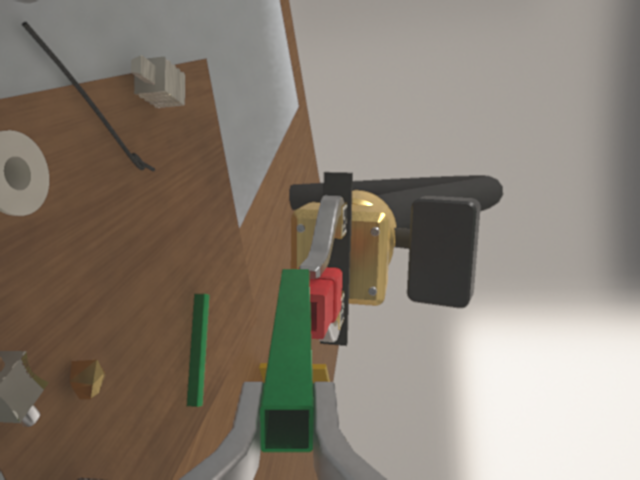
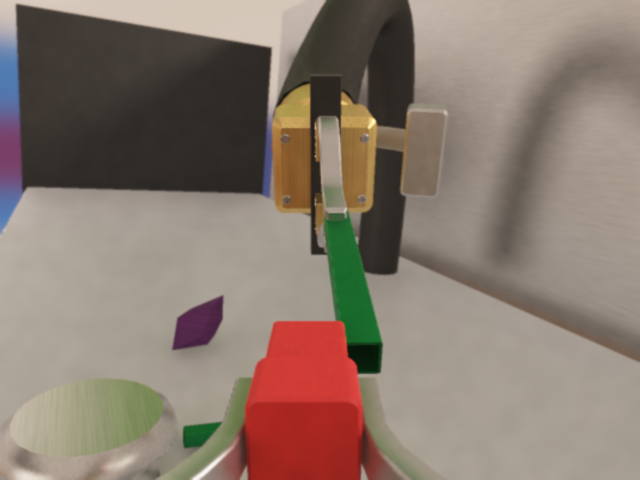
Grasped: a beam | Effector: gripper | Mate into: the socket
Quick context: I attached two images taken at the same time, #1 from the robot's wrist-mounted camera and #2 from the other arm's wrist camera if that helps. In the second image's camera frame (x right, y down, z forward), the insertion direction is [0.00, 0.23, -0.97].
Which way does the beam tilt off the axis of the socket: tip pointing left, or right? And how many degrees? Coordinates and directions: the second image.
1.8 deg right
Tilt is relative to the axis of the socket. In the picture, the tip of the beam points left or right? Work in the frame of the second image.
right
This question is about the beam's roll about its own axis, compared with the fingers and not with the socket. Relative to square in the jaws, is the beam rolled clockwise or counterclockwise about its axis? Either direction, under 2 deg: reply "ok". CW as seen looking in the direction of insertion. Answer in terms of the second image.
ok
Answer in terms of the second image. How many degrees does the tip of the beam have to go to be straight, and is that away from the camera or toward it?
12.0°, toward the camera
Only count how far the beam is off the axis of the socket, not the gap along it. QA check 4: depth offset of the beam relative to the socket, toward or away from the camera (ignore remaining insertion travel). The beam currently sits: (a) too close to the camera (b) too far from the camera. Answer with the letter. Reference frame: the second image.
b
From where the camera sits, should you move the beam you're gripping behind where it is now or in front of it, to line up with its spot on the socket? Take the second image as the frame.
In front
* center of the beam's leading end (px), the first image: x=295, y=281
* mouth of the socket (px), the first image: x=301, y=315
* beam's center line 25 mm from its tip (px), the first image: x=294, y=306
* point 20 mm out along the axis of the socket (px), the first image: x=289, y=335
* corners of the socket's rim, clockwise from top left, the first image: x=286, y=300, x=317, y=302, x=316, y=331, x=286, y=329
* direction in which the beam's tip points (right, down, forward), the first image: [-0.03, -0.23, 0.97]
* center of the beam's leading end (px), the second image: x=362, y=358
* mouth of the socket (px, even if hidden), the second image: x=308, y=354
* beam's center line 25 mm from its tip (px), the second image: x=352, y=304
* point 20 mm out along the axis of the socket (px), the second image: x=310, y=322
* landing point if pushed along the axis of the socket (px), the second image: x=362, y=362
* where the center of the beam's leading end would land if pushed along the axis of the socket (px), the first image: x=296, y=280
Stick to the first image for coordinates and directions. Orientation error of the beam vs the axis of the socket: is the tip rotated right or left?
left
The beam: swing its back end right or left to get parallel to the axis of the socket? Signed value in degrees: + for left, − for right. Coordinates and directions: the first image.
11.8
